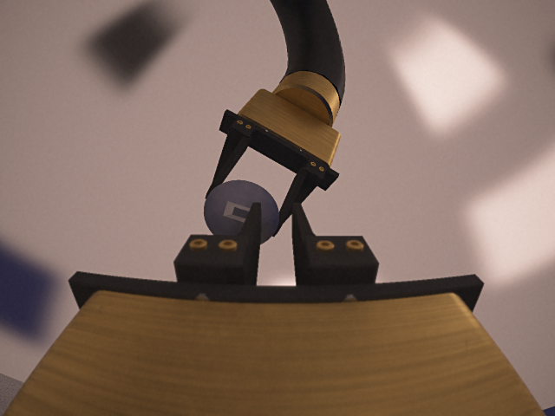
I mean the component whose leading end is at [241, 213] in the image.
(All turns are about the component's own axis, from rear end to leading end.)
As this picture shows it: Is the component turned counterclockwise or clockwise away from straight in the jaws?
counterclockwise
